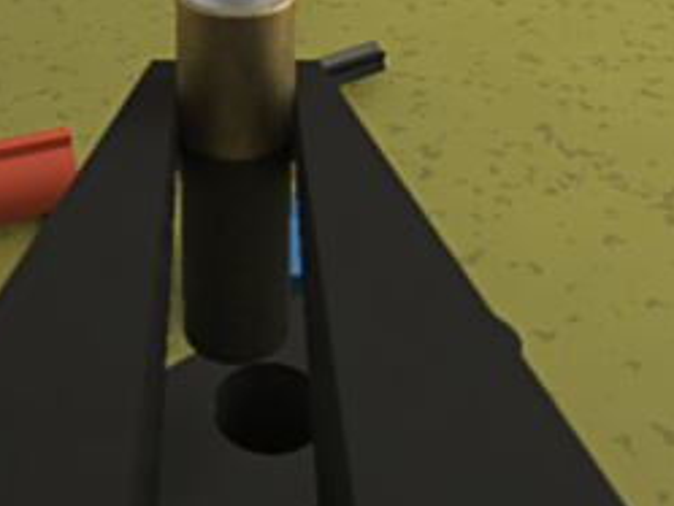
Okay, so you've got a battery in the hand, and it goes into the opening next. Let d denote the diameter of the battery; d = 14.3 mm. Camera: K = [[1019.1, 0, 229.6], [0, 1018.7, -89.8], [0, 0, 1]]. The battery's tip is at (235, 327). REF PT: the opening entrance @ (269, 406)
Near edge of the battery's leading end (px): (234, 367)
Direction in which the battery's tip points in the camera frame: [0.00, 0.94, 0.34]
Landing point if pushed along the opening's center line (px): (235, 410)
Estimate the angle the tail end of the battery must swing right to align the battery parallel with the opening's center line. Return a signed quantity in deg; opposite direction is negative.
0
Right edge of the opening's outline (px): (328, 407)
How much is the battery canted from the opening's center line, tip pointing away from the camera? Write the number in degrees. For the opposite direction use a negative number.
0
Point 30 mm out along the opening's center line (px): (272, 227)
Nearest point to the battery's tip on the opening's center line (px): (271, 323)
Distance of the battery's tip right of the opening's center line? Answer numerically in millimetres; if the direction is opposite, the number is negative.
-4.7
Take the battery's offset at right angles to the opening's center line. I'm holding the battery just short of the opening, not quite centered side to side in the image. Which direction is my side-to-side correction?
Rightward.
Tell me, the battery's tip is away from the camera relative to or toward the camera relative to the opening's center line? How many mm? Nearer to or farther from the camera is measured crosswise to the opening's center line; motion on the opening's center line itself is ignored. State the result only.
Toward, 0.8 mm
